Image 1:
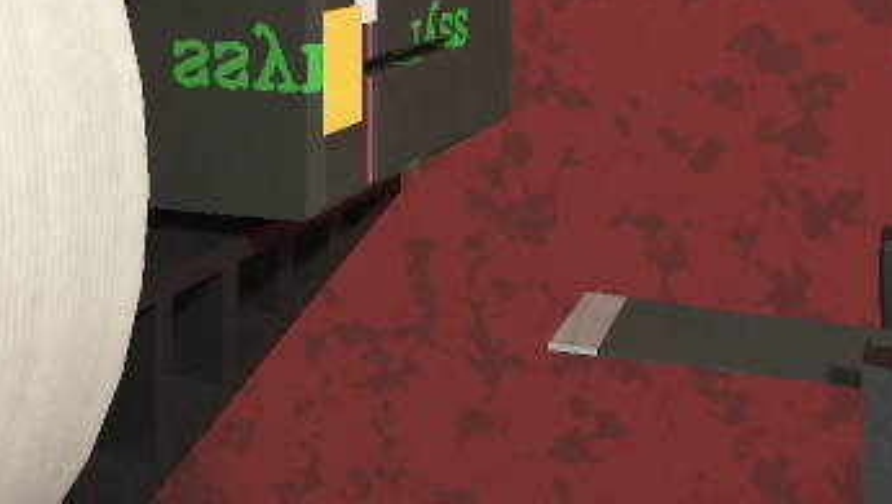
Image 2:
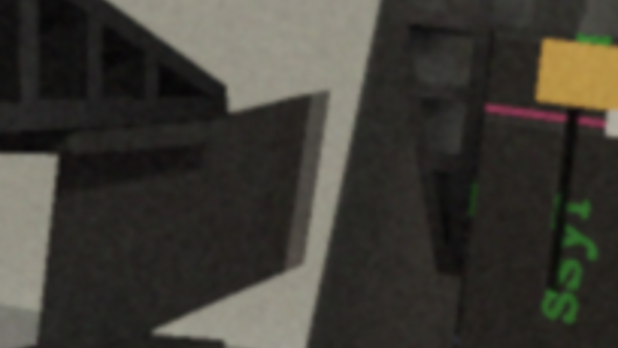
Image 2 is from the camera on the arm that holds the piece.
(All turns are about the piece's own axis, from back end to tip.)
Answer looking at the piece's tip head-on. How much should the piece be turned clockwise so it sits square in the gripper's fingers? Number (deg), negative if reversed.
13
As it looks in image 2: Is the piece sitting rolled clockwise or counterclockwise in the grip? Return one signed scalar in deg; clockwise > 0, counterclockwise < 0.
13
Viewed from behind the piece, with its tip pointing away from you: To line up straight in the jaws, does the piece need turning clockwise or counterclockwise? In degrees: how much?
counterclockwise, 13 degrees
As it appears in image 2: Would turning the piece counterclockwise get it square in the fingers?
yes
